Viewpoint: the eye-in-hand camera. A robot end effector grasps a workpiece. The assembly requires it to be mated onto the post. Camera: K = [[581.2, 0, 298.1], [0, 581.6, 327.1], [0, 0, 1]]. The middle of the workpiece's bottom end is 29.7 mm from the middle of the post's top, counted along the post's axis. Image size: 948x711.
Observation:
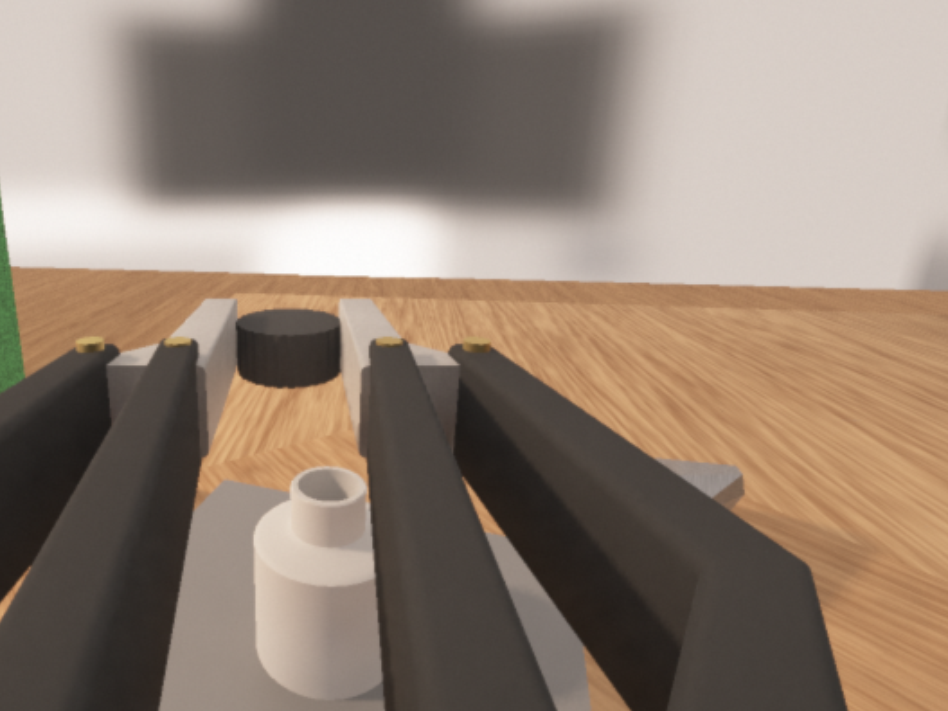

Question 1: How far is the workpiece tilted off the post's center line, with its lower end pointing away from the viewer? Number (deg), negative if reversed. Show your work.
If it were straight, the workpiece would be seen about 71° from end-on
It's seen about 70° from end-on
Its back end leans 71 - 70 = 1° toward the viewer, so its lower end points away from the viewer
So: 1
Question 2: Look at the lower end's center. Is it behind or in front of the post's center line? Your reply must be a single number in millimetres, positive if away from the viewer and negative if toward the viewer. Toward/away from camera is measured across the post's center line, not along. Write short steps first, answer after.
Lower end at [289, 369], post at [328, 484]
Gap along the axis ≈ 29.7 mm
Pushed straight on, it lands at [289, 474]
Its miss has a component of 10.1 px away from the viewer
Scale that way ≈ 1.95 px/mm
Offset = 10.1 / 1.95 = 5.2 mm
So: 5.2
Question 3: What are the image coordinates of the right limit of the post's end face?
[366, 484]
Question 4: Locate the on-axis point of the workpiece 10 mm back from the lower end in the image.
[289, 332]
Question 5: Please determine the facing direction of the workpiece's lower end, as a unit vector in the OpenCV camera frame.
[0.00, 0.96, 0.27]
